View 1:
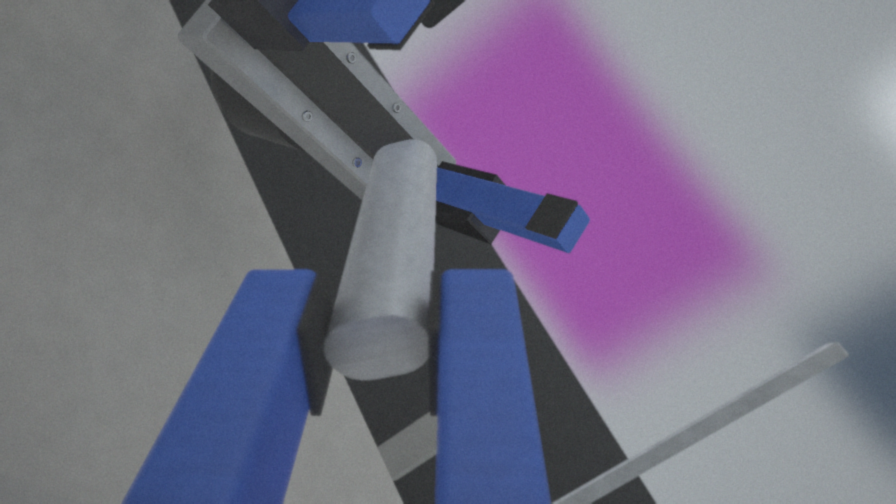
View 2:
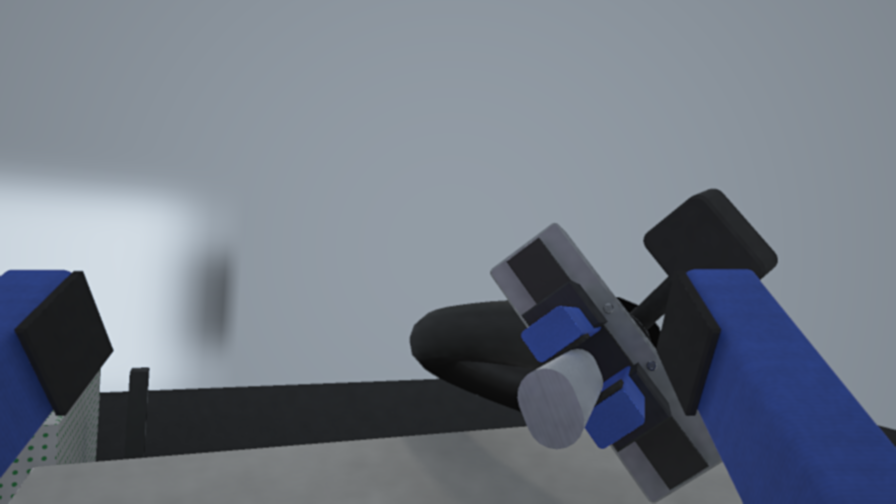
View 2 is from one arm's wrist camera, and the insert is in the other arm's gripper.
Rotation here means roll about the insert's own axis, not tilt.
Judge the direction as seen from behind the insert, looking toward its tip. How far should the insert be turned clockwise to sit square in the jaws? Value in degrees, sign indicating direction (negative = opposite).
13.6
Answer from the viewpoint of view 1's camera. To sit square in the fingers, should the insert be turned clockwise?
Yes
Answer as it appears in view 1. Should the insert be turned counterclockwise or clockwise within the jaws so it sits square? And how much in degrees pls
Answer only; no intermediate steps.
Clockwise, 13.6°
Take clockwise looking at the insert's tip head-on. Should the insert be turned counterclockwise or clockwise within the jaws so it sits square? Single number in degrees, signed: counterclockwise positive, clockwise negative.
13.6
